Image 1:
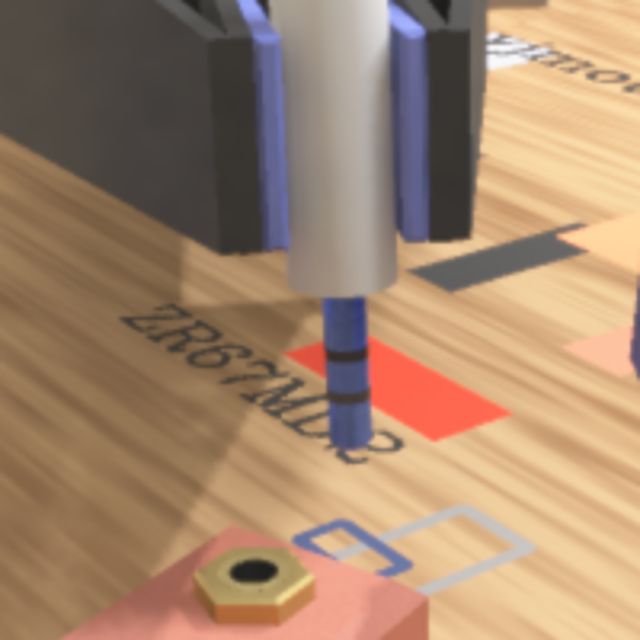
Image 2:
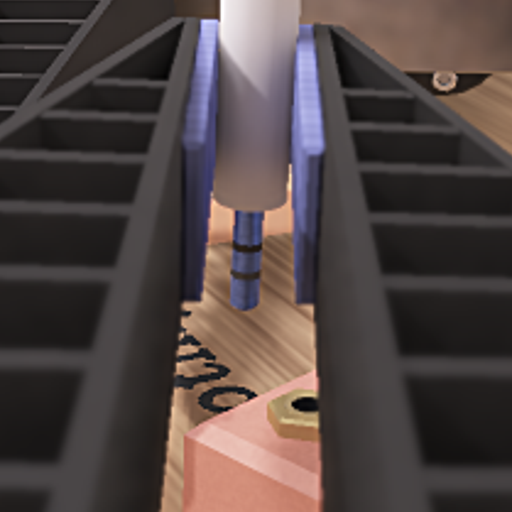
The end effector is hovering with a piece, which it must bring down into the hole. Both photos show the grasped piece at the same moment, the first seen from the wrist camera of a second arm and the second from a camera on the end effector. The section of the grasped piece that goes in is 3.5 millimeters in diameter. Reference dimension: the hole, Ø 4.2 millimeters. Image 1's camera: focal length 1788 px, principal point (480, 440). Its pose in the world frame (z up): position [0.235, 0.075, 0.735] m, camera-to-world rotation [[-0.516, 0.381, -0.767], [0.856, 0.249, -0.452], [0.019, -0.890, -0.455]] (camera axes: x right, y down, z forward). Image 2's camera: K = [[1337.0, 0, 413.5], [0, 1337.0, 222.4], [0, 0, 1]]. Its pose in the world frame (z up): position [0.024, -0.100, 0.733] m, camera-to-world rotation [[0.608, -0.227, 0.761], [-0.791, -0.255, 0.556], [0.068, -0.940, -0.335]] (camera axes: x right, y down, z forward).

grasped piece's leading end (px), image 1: (351, 444)
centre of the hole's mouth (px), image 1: (253, 572)
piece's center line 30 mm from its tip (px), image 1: (332, 72)
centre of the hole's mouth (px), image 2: (308, 405)
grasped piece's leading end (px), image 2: (244, 306)
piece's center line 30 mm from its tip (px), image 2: (257, 63)
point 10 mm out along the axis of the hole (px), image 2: (312, 329)
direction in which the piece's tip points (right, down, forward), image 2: [-0.10, 0.92, 0.39]
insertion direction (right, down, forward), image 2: [-0.07, 0.94, 0.34]
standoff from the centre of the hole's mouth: 12.1 mm
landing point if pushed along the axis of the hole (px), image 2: (241, 397)
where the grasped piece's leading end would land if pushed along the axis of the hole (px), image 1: (353, 573)
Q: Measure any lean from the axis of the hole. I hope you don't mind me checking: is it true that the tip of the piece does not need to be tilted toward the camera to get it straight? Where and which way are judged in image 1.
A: Yes
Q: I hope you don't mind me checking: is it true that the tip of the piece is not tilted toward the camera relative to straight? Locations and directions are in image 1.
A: No
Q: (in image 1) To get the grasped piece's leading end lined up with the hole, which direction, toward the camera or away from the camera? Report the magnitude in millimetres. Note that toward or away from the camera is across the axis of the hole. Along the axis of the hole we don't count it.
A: away, 0.9 mm
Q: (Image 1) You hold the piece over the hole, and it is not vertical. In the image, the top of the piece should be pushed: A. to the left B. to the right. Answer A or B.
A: B
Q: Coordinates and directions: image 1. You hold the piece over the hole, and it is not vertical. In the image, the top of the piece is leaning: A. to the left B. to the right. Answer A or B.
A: A
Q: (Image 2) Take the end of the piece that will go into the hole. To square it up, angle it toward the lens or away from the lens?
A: Toward the lens
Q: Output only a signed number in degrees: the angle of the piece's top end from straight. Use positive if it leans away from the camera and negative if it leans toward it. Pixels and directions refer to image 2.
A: -4
